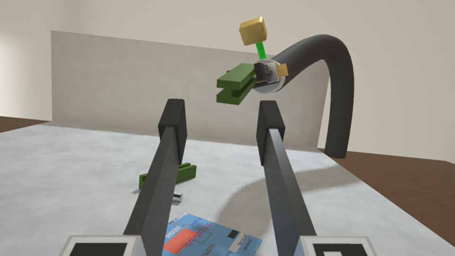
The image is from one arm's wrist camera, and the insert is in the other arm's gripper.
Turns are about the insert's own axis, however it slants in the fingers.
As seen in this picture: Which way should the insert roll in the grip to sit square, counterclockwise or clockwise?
Counterclockwise
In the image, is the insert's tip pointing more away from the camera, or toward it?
Toward
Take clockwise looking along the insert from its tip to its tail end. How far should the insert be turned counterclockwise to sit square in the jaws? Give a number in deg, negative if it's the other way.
20
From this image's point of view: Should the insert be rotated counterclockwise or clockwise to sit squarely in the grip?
Counterclockwise
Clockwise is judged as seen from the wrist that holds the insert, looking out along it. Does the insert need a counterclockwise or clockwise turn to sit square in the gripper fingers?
Clockwise
